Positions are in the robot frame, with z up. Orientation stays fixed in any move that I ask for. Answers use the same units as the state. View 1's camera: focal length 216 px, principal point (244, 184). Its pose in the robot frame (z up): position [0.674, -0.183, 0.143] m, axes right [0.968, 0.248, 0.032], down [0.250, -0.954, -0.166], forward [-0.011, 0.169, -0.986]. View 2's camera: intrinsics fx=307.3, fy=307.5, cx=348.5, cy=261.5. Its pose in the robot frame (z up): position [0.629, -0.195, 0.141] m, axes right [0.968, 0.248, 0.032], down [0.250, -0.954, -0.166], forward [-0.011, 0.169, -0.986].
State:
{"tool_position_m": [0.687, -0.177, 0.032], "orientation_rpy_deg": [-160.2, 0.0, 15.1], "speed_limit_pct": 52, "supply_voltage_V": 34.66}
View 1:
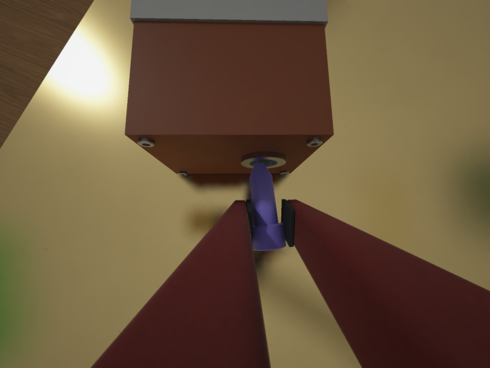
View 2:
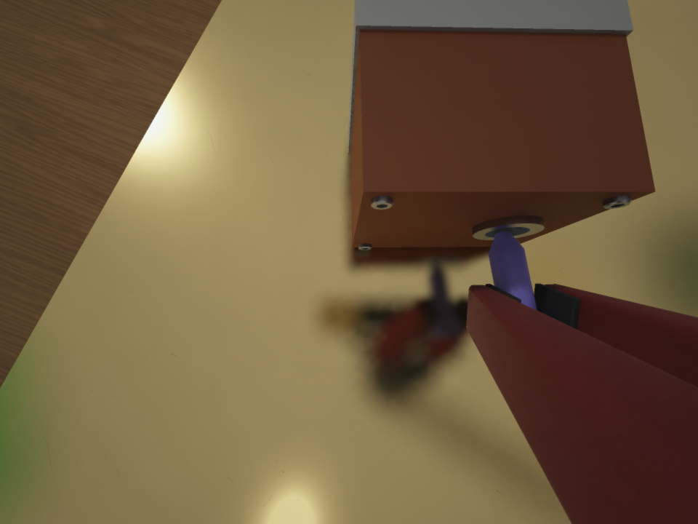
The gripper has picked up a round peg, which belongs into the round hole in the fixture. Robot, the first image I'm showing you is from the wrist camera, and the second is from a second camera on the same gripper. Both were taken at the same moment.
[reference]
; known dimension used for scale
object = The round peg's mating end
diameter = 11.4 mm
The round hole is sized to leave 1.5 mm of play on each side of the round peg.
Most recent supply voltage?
34.66 V
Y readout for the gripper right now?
-0.177
